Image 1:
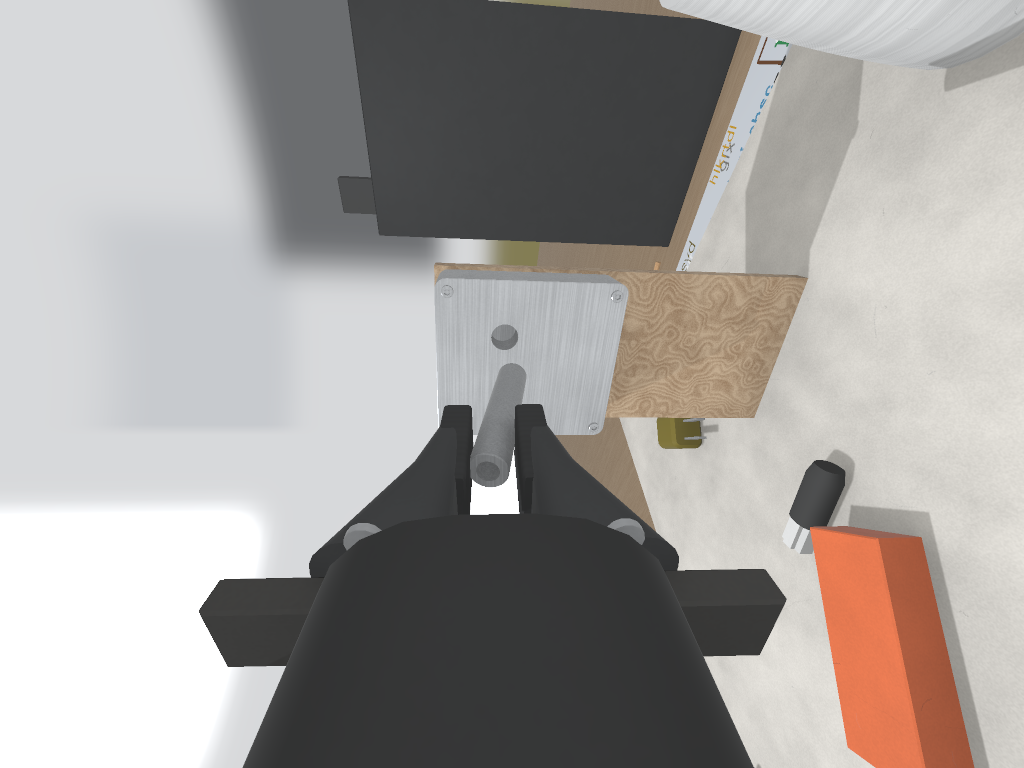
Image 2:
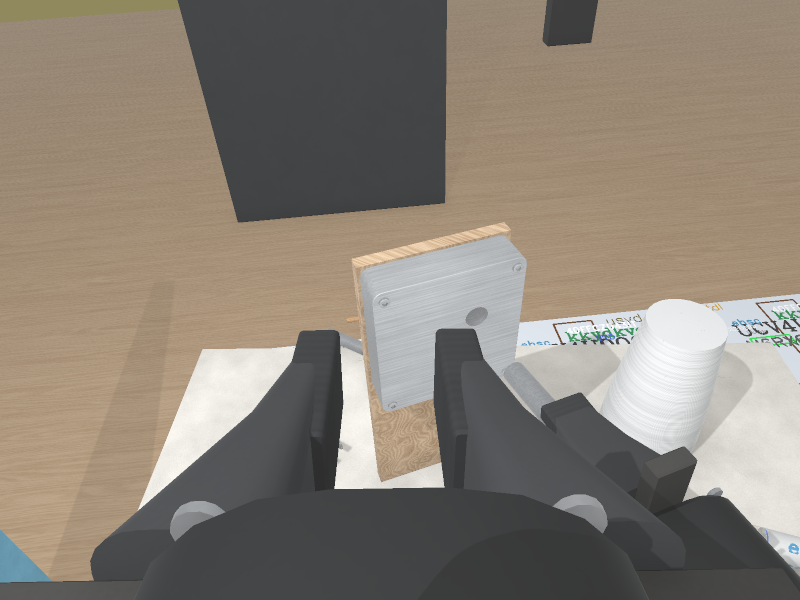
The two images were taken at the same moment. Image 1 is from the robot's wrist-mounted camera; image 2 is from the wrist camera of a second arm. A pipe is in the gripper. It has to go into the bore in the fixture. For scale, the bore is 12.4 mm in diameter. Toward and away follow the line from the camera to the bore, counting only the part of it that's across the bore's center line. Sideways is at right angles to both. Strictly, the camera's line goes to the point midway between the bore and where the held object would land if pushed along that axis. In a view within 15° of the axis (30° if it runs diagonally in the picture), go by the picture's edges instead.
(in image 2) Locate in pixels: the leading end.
(513, 371)

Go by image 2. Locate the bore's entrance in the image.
(476, 316)

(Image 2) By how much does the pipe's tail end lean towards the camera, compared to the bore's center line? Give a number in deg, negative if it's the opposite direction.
11

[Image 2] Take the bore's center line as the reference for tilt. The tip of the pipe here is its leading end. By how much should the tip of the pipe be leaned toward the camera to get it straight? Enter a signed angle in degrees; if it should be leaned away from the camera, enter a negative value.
11°

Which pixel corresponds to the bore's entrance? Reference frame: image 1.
(504, 337)

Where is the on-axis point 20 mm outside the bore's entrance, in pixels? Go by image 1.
(508, 353)

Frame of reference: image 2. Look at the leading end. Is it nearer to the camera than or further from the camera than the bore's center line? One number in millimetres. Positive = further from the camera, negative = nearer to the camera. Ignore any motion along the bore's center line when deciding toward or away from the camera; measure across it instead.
-0.6

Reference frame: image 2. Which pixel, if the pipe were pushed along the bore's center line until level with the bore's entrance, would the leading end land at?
(476, 316)

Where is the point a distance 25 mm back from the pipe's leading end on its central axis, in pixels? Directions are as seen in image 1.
(503, 410)

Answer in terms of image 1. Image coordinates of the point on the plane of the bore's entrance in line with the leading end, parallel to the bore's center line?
(503, 338)

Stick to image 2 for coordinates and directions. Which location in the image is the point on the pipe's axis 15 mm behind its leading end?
(530, 390)

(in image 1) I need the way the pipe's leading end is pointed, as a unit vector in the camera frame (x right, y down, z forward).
[0.14, -0.44, 0.89]

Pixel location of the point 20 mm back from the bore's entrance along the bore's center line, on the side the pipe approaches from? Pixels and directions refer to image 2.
(494, 342)

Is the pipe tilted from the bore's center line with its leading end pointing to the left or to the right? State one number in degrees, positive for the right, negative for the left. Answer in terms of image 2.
-5

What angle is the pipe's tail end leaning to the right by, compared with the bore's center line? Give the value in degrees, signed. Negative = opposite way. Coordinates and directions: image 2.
5

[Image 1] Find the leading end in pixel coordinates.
(512, 376)
